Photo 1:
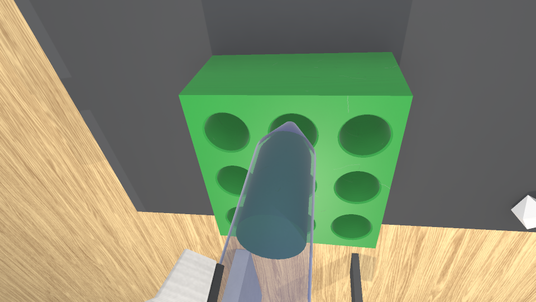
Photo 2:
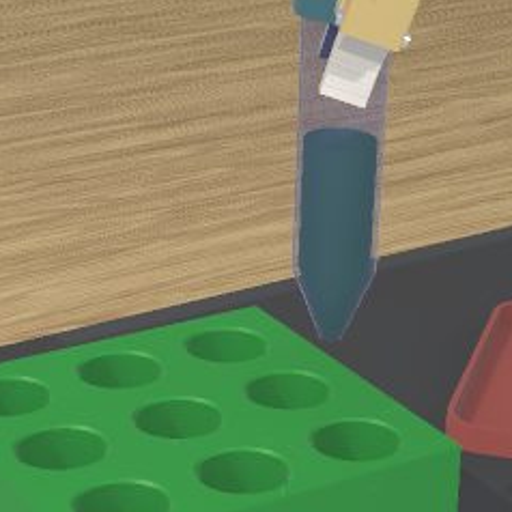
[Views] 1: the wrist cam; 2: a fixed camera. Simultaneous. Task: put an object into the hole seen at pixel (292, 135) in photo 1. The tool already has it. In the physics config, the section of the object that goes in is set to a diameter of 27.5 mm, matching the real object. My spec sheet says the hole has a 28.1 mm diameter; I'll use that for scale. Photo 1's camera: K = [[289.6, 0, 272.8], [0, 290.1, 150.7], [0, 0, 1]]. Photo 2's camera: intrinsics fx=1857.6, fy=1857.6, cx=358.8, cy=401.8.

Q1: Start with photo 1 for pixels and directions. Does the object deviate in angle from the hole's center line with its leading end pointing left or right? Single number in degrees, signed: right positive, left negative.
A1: 0

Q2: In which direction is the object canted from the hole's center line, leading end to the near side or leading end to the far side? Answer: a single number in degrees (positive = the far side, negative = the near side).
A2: 1

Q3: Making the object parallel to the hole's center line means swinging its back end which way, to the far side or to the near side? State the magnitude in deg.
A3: far side, 1 degree

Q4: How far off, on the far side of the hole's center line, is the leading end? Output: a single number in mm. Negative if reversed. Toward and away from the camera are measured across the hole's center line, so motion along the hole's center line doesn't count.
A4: -15

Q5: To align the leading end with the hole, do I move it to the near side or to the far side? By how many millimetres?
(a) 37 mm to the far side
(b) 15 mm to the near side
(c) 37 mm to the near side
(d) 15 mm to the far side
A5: d

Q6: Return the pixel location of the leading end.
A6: (290,127)

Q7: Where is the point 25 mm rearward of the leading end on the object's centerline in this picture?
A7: (284,157)

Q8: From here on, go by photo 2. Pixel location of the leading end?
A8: (330,337)

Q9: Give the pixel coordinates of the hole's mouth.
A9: (288,389)

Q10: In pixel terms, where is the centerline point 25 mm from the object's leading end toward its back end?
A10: (334,267)

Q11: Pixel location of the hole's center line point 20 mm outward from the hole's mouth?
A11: (289,333)

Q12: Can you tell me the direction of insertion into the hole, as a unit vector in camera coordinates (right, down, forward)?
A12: [-0.03, 0.90, 0.44]

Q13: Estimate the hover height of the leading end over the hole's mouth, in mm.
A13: 15 mm

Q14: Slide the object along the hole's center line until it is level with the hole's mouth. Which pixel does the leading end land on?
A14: (329,379)

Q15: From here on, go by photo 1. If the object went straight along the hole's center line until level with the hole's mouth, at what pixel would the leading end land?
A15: (293,111)
